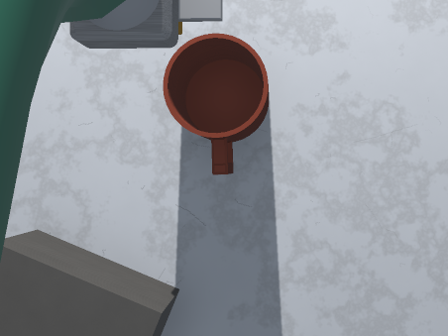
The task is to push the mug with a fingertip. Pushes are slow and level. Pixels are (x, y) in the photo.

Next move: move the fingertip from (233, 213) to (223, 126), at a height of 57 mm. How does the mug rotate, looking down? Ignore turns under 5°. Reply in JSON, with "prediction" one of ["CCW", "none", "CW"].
{"prediction": "none"}

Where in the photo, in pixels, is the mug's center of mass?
(222, 101)

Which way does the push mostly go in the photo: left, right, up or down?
up
